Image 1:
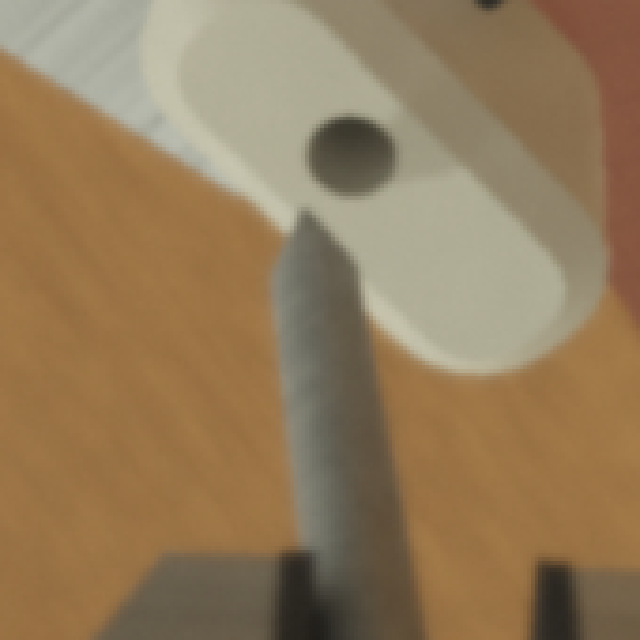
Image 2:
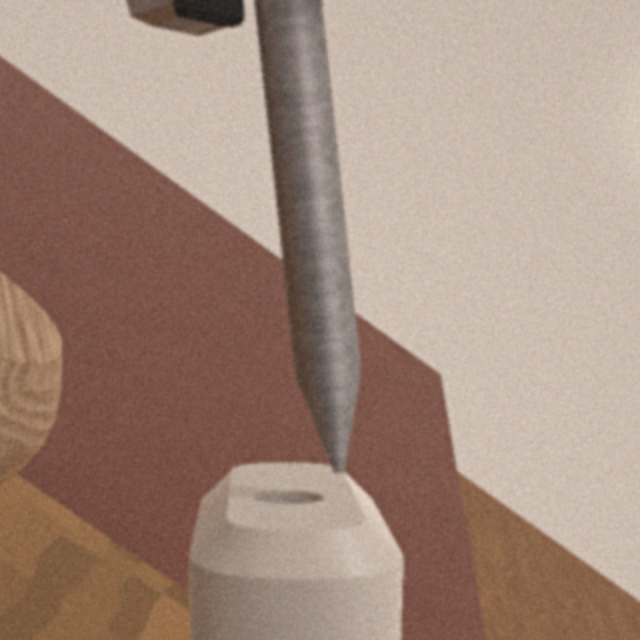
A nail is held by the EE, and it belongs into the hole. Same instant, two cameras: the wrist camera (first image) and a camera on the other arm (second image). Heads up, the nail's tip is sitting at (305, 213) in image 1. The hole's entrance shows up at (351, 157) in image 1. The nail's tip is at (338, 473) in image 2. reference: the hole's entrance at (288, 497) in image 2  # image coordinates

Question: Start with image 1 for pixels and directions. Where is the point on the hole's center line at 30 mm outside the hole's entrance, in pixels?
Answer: (290, 499)
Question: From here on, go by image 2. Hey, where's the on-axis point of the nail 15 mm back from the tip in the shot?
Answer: (315, 252)
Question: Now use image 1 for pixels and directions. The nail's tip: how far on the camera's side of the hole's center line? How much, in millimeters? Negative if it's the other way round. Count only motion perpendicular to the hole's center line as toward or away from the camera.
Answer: -2.9
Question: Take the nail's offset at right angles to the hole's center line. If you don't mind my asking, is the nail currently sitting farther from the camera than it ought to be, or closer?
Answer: farther
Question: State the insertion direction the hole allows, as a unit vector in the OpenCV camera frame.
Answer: [0.09, -0.48, 0.87]
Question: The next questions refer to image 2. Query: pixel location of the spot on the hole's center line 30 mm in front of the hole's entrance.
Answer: (293, 30)
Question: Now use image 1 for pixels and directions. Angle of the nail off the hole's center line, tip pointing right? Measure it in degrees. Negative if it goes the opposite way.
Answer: -10
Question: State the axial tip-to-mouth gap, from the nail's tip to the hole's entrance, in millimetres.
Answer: 1.6
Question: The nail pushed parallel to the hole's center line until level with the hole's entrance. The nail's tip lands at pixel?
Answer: (308, 198)
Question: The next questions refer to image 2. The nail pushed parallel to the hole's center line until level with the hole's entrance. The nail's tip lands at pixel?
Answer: (338, 496)
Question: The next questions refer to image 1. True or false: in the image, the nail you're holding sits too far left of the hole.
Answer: True
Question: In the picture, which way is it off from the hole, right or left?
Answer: left
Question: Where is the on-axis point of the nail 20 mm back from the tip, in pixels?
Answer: (338, 436)
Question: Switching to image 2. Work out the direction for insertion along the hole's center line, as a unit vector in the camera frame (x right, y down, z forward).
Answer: [0.00, 0.98, 0.20]
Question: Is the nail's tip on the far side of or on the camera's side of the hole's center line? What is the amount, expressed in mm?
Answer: 0.5 mm to the far side
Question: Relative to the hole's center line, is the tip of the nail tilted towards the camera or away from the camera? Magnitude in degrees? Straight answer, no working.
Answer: 7° towards
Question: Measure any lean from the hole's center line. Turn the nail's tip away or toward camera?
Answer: away
